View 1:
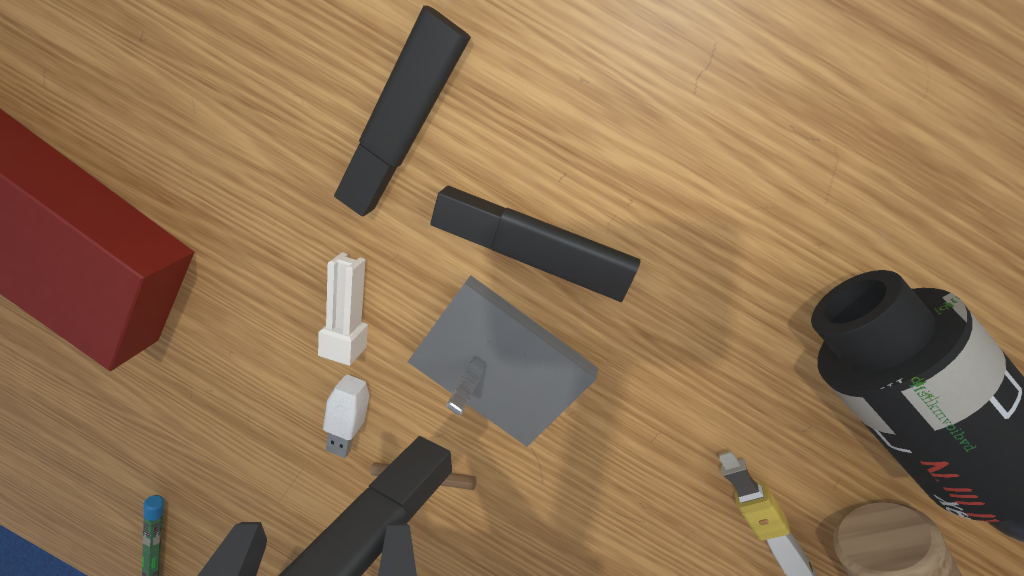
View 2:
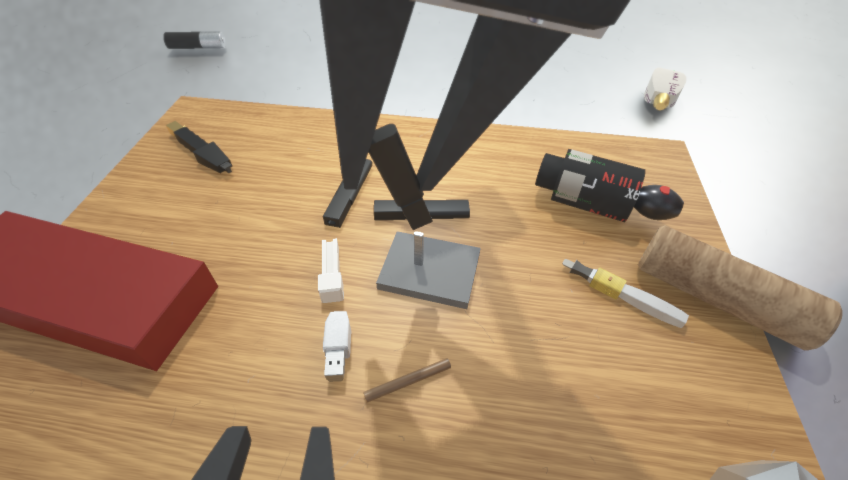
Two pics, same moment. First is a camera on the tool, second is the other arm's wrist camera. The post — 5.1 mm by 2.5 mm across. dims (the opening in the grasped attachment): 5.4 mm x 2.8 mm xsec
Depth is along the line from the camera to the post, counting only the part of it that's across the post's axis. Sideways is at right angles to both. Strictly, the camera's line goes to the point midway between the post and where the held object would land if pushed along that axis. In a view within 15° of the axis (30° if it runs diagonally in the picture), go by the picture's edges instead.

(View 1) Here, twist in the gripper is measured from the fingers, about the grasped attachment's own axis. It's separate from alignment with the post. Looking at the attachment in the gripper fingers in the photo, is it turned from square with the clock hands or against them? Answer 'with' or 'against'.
against
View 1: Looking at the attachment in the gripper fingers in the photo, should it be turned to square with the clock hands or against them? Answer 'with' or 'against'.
with
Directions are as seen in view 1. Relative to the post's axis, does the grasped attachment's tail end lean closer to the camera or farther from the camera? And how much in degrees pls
Farther, 11 deg
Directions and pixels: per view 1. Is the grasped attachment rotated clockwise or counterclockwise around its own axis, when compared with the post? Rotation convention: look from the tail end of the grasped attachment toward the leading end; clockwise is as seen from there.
Counterclockwise
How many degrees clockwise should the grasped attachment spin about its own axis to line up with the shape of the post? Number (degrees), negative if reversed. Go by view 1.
32
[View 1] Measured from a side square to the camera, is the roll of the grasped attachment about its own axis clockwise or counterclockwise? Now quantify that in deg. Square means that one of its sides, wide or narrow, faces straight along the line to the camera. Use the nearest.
Counterclockwise, 32 deg
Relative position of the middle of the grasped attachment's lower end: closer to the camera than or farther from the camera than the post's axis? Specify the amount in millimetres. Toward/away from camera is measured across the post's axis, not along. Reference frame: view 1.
Farther, 3 mm
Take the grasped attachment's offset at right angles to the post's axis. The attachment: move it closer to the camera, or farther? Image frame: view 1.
Closer
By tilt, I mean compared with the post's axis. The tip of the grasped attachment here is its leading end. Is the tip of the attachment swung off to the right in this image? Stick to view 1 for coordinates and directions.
Yes.
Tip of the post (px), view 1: [453, 409]
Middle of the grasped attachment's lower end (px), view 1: [435, 453]
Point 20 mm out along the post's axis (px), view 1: [426, 460]
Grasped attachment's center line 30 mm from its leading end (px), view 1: [350, 543]
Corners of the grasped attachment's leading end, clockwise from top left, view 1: [418, 434], [451, 450], [453, 472], [421, 455]
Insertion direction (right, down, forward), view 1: [0.25, -0.43, 0.87]
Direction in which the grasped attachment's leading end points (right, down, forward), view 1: [0.53, -0.44, 0.73]
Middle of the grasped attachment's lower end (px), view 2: [420, 220]
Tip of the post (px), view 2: [418, 233]
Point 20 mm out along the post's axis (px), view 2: [418, 204]
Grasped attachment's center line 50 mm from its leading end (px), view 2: [386, 148]
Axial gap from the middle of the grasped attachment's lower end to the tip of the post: 13 mm
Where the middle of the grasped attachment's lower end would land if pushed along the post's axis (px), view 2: [420, 239]
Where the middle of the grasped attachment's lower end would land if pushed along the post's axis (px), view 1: [453, 419]
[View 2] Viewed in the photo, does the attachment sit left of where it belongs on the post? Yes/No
No
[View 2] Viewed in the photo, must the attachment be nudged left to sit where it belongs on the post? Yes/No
Yes
